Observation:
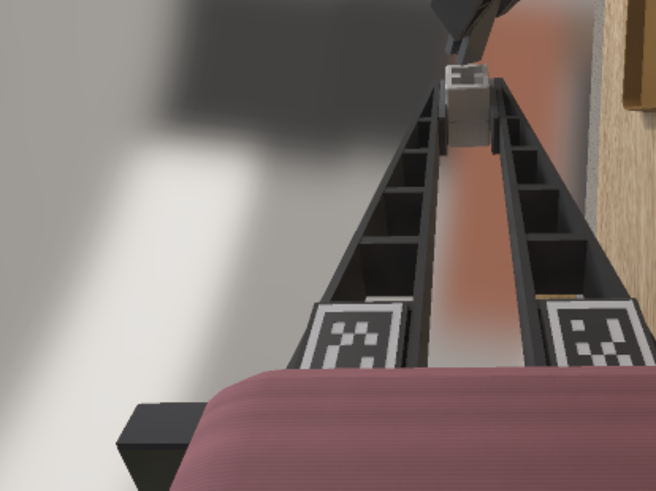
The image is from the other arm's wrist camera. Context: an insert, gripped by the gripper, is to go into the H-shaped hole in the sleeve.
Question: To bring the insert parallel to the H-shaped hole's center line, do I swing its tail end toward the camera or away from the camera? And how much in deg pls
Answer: 3° away
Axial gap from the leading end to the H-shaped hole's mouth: 3 mm
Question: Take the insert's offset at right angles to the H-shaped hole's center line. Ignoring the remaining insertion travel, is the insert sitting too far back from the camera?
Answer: Yes.
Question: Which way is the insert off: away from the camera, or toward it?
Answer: away
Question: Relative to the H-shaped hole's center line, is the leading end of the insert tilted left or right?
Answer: Left
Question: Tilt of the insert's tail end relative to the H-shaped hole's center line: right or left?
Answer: Right
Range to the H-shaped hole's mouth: 15.6 cm
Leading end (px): [462, 55]
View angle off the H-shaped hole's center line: 56°
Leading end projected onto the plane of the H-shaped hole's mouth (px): [463, 63]
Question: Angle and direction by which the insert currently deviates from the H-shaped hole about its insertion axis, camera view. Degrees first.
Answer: 39° counterclockwise
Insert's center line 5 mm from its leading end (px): [466, 43]
